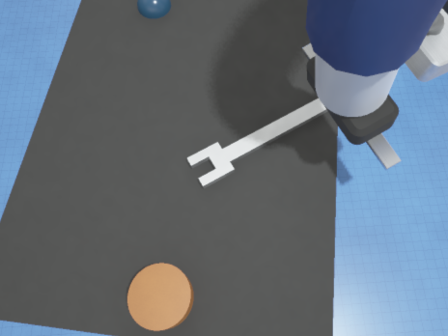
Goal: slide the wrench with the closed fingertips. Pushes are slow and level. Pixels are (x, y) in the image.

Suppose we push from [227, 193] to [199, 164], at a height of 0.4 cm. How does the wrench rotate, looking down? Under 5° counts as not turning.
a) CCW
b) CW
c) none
b
